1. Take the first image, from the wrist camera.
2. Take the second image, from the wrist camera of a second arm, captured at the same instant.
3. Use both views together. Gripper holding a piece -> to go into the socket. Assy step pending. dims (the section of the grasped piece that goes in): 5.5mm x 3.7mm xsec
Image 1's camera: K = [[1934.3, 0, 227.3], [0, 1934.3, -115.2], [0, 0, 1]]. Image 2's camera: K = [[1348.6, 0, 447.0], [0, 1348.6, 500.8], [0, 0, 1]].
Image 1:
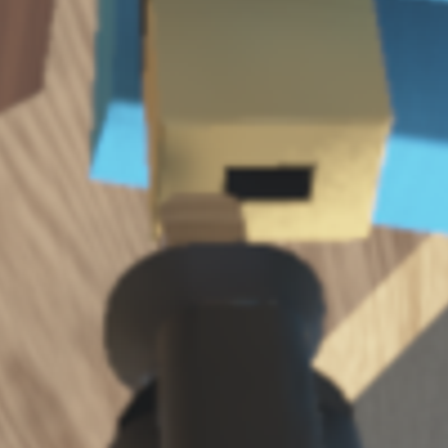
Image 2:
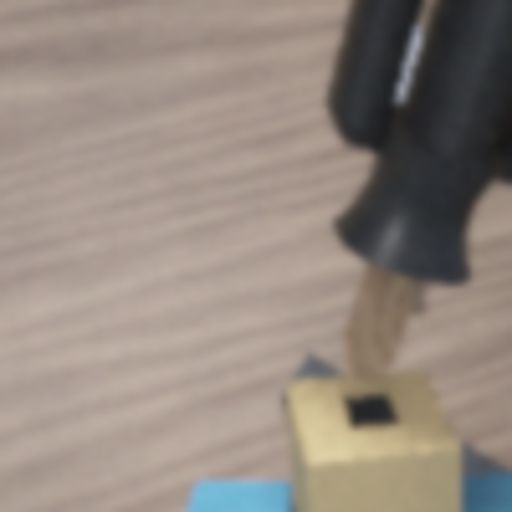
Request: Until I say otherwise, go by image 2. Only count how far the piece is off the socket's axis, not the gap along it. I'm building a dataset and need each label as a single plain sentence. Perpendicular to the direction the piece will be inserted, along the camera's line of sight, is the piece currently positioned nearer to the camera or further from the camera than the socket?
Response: It is positioned further from the camera.
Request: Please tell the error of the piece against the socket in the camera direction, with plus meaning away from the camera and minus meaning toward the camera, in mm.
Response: +4.9 mm
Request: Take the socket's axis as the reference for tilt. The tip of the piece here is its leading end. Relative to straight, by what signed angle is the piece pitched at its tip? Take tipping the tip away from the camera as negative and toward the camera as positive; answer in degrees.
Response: +2.0°
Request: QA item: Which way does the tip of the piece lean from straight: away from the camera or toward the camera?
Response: The tip leans 2.0° toward the camera.
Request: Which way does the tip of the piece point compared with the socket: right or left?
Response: Left
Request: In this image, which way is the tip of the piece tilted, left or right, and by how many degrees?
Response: Left, 18.5 degrees
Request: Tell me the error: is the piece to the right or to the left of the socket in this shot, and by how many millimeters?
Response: To the left, 0.9 millimeters
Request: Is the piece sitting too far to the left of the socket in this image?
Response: Yes
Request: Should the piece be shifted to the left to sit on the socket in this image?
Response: No
